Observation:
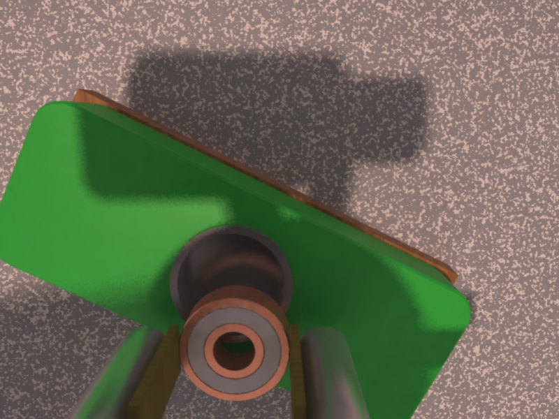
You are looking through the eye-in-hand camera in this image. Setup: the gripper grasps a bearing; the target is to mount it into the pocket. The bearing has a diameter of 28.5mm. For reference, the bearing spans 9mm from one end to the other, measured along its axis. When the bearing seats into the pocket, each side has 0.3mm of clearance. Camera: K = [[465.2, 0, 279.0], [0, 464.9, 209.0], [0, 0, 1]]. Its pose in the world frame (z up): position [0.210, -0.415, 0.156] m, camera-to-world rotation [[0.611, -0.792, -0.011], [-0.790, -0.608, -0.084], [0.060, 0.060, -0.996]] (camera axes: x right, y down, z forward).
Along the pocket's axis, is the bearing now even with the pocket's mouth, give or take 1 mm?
Yes
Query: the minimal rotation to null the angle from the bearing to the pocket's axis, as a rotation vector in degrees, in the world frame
[1, 1, 0]
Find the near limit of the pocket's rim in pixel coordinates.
[243, 235]
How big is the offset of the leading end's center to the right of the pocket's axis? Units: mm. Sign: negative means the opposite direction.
4.9
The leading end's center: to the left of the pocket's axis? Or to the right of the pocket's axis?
Right
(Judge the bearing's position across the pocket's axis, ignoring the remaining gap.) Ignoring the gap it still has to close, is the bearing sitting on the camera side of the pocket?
No
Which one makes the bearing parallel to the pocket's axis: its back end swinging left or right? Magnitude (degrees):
Right, 1°
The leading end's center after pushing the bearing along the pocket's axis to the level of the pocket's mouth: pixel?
[238, 334]
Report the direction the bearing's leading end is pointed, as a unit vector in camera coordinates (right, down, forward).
[0.02, -0.19, 0.98]
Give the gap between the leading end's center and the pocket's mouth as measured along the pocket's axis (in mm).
0.4 mm
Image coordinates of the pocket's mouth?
[231, 286]
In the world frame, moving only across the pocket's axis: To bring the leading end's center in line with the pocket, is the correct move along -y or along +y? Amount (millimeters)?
+y, 9.8 mm
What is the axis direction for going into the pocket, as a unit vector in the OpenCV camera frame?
[0.01, -0.19, 0.98]
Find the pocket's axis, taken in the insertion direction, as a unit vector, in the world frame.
[0.15, 0.03, -0.99]
